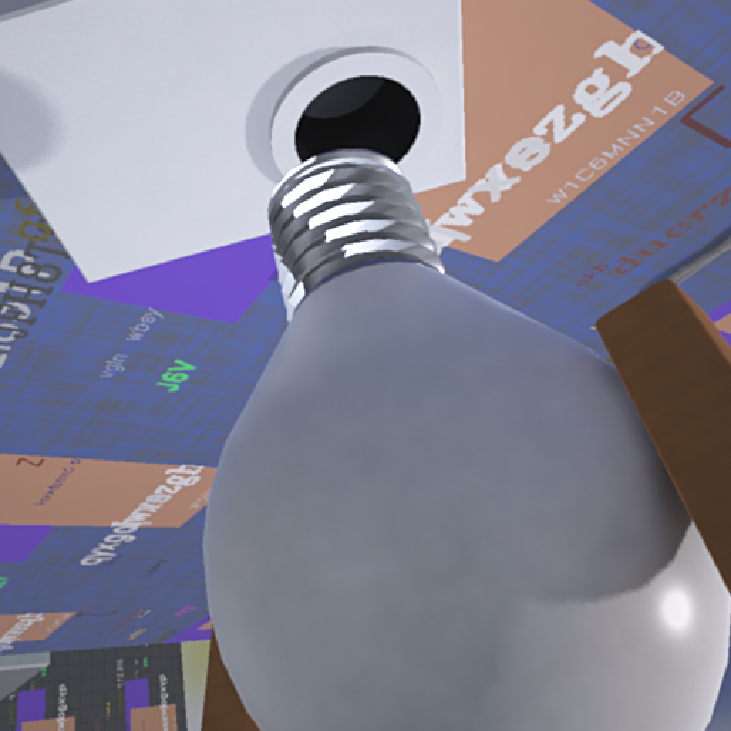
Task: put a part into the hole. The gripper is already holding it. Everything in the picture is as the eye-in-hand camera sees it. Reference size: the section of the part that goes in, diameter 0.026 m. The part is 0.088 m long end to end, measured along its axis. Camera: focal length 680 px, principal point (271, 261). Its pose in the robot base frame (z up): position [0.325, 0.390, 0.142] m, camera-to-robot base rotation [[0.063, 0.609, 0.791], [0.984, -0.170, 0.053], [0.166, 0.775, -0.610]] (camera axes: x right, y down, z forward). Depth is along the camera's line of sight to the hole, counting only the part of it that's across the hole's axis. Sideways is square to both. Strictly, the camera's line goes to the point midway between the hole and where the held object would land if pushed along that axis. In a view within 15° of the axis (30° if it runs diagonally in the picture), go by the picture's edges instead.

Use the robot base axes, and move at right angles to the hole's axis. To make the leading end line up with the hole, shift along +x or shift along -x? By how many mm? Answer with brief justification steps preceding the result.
Move right ≈ 8.2 mm, along [-0.27, 0.96, -0.01]
Move to the far side ≈ 8.6 mm, along [0.96, 0.27, 0.10]
x: 8.2 × -0.27 + 8.6 × 0.96 = 6.0 mm
=> 6.0 mm +x
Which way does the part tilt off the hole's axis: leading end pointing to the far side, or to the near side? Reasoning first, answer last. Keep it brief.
If it were straight, the part would be seen about 43° from end-on
It's seen about 46° from end-on
Its tail end leans 46 - 43 = 3° to the far side, so its leading end points to the near side
=> near side
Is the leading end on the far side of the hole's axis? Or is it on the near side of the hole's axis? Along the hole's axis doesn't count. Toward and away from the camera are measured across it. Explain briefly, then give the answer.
Leading end at (337, 202), hole at (357, 132)
Gap along the axis ≈ 27.0 mm
Pushed straight in, it lands at (309, 115)
Its miss has a component of 33.4 px to the near side
Scale that way ≈ 3.89 px/mm
Offset = 33.4 / 3.89 = 8.6 mm
=> near side
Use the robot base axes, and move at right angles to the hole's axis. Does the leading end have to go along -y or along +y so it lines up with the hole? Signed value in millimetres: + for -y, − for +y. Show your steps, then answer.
Move right ≈ 8.2 mm, along [-0.27, 0.96, -0.01]
Move to the far side ≈ 8.6 mm, along [0.96, 0.27, 0.10]
y: 8.2 × 0.96 + 8.6 × 0.27 = 10.2 mm
=> -10.2
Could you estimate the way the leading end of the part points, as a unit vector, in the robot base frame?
[0.05, 0.01, -1.00]
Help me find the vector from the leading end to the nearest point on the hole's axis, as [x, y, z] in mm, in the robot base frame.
[6.1, 10.2, 0.8]
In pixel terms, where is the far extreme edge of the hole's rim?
(372, 178)
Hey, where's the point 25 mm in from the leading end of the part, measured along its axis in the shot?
(372, 314)
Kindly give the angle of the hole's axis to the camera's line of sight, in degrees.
38
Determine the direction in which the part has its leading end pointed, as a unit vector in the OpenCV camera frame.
[-0.15, -0.74, 0.65]
